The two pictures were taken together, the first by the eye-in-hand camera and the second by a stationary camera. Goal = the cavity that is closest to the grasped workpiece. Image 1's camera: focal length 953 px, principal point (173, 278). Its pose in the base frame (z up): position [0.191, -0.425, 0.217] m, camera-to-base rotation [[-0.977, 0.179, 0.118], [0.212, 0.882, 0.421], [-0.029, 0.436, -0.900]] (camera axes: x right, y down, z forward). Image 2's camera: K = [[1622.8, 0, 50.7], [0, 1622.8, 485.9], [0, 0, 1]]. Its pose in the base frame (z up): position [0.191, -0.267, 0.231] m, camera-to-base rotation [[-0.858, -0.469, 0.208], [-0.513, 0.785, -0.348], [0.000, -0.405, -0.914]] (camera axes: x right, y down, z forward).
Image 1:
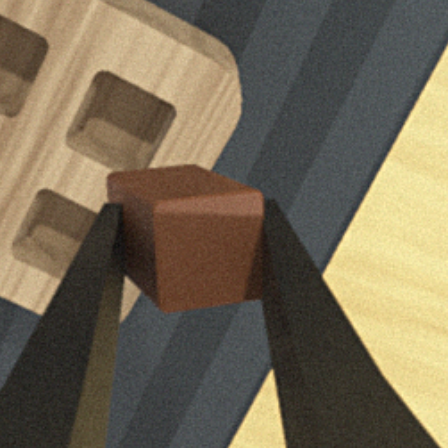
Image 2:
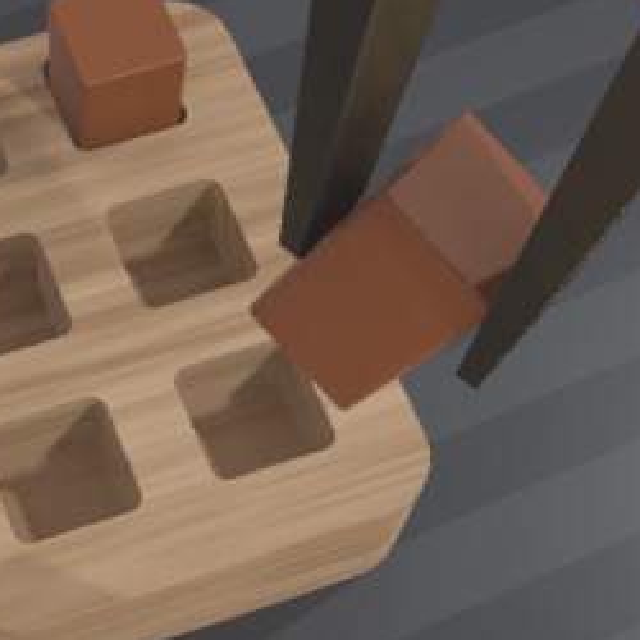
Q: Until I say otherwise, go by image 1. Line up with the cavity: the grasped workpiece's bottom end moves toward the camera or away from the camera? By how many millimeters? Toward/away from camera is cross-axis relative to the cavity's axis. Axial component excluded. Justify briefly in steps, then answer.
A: Image 1: tip at (155, 215), cavity at (120, 126)
Image 2: tip at (333, 322), cavity at (254, 407)
Let g be the gap along the axis, d the offset away from image 1's camera, and s the offset to the right in image 1
s ≈ 9.8 mm
In image 1 it looks 13.0 mm out along the axis: 0.3 g + 0.95 d - 0.08 s = 13.0
In image 2 it looks 11.9 mm out along the axis: 0.46 g - 0.69 d - 0.56 s = 11.9
Solving: g = 40.4 mm, d = 1.7 mm
Answer: 1.7 mm toward
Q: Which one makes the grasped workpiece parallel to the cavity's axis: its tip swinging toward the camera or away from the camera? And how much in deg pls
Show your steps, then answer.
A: Tip at (155, 215)
20 mm back along its center line: (191, 238)
If it were straight, that would be at (149, 264)
The difference has a component of 29.1 px toward the camera
At about 5.92 px/mm, that's 29.1 / 5.92 = 4.9 mm
Its tail end leans asin(4.9 / 20) = 14° that way, so its tip points away from the camera
Answer: 14° toward
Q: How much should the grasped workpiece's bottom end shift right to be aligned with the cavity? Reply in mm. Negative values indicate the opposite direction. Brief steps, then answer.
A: Tip at (155, 215), cavity at (120, 126)
Gap along the axis ≈ 40.2 mm
Pushed straight in, it lands at (164, 143)
Its miss has a component of 46.6 px right
Scale that way ≈ 4.76 px/mm
Offset = 46.6 / 4.76 = 9.8 mm
Answer: -9.8
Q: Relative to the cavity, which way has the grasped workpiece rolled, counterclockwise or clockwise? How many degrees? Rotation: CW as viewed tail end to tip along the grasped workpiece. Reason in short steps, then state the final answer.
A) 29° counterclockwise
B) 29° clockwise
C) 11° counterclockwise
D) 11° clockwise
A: Across its tip, its midline runs from (152, 167) to (158, 261)
Matched to the cavity, that would run from (175, 171) to (135, 258)
So it's rolled about 29° counterclockwise
Answer: A
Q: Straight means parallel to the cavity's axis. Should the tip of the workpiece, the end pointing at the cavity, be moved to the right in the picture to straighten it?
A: Yes
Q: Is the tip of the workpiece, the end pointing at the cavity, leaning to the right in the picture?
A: No
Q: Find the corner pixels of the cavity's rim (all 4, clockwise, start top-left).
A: (99, 65), (180, 108), (139, 183), (60, 144)
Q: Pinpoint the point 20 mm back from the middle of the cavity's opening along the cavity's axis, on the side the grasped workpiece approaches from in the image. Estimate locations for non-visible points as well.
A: (111, 157)
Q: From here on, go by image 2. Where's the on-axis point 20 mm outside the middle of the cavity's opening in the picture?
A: (271, 338)
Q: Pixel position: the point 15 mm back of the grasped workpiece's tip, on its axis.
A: (403, 268)
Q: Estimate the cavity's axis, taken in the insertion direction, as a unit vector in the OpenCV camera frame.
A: [0.00, 0.41, 0.91]
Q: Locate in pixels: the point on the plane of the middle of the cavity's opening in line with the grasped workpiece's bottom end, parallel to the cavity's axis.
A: (287, 464)
